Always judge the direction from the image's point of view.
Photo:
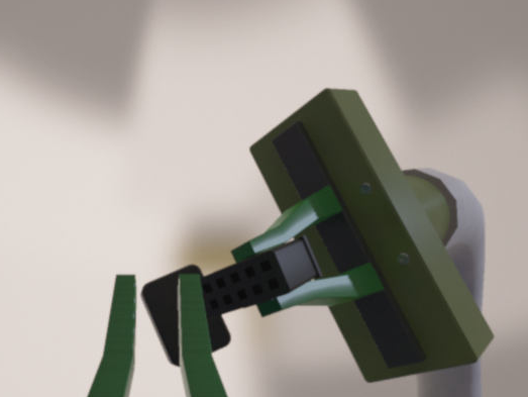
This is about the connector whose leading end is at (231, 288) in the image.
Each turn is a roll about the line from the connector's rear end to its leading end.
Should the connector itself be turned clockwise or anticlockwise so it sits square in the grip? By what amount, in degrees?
4° anticlockwise

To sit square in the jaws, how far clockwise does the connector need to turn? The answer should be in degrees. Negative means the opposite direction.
-4
